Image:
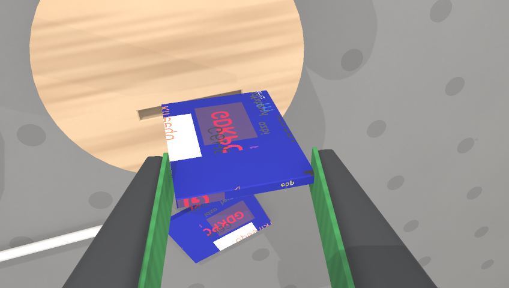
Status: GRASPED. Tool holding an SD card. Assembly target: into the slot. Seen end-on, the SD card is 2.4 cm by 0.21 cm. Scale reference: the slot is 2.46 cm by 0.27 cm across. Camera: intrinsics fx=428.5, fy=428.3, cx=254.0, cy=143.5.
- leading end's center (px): (215, 100)
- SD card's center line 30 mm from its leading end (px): (245, 184)
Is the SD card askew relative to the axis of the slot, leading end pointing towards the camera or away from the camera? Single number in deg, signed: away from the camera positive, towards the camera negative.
0.0
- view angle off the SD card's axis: 30.1°
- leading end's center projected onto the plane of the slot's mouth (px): (212, 92)
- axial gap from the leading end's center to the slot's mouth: 4.1 mm
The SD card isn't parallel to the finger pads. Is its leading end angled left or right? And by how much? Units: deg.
left, 11.4°
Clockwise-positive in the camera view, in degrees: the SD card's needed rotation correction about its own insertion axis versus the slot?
-4.2°
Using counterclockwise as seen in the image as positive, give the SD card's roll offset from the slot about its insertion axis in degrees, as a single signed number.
-4.2
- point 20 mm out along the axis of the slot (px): (204, 154)
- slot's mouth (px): (191, 105)
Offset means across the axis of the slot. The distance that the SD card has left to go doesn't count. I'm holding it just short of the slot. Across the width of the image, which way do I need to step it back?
To the left.
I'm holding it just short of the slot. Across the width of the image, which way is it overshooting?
To the right.
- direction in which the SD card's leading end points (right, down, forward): [-0.25, -0.56, 0.79]
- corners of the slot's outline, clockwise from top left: (137, 111), (241, 90), (242, 99), (140, 120)
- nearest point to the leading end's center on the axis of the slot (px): (193, 114)
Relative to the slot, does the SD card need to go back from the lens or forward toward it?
Back from the lens, 1.7 mm.
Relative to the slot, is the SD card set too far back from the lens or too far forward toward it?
Too far forward toward the lens, 1.7 mm.
